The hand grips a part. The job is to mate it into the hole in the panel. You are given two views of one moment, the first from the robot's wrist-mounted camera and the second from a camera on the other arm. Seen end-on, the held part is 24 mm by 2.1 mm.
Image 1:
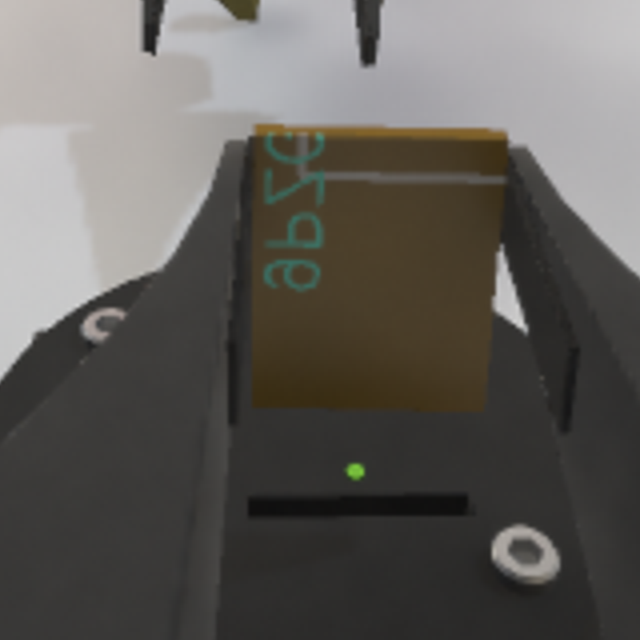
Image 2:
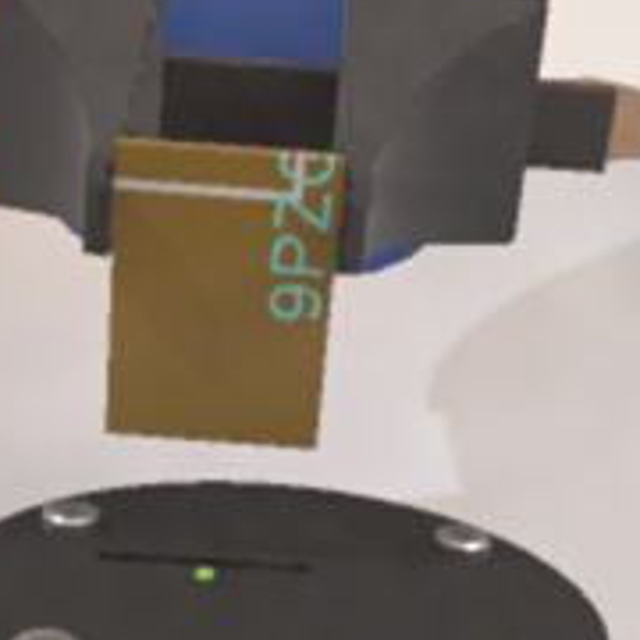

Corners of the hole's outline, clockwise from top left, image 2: (100, 549), (309, 562), (310, 571), (99, 558)
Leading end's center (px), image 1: (367, 404)
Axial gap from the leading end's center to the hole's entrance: 14.5 mm
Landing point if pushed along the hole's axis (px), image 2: (203, 557)
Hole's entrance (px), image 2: (205, 560)
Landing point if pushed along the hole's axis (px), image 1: (362, 511)
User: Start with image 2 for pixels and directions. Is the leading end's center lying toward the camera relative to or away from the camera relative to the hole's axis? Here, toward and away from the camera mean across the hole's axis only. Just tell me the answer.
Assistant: Away
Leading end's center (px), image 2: (211, 439)
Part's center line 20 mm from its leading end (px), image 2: (223, 262)
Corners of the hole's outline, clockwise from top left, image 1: (247, 496), (468, 493), (473, 513), (247, 516)
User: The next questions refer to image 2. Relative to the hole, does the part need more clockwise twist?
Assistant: No.
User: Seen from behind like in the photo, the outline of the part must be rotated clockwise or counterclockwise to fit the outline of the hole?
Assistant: counterclockwise
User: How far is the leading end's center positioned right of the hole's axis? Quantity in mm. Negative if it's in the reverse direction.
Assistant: -0.3
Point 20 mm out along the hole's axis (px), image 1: (366, 355)
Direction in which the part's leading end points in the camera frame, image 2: [-0.07, 0.88, 0.47]
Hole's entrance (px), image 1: (359, 505)
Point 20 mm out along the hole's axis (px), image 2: (216, 395)
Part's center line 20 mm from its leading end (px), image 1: (375, 239)
